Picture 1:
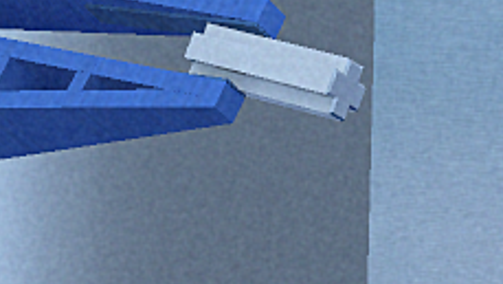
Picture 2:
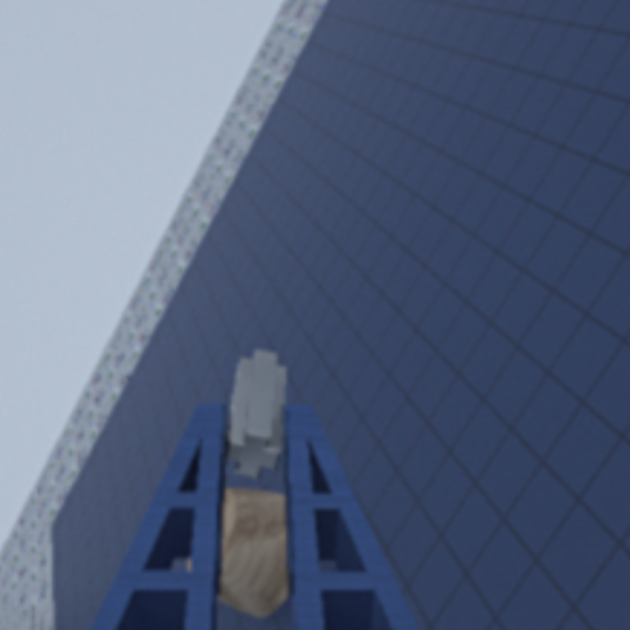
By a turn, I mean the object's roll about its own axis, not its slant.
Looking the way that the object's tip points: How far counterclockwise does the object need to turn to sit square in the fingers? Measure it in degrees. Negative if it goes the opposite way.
12.8
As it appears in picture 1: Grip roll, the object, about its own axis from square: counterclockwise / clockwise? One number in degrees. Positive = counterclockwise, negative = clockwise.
12.8
